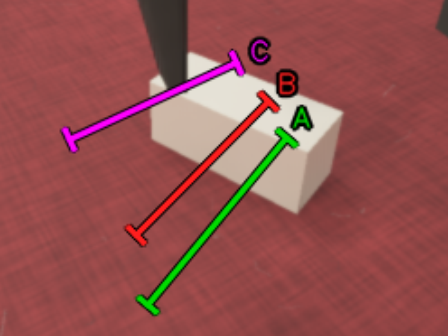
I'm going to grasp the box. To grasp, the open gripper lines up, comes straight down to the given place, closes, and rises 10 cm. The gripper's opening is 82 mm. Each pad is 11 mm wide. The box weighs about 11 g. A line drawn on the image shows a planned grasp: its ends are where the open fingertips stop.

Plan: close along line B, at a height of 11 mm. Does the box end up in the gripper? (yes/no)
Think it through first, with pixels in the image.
Open fingertips: (136, 235) and (268, 101)
Way in: clear.
The fingers overlap it by 16 mm from their tips.
Width at the pads: 25 mm
Once gripped, the pads press on it head-on.
Weight: about 11 g
Center of mass: (239, 126), 0 mm horizontally from the middle of where it's gripped
The pads can hold that.
Answer: yes
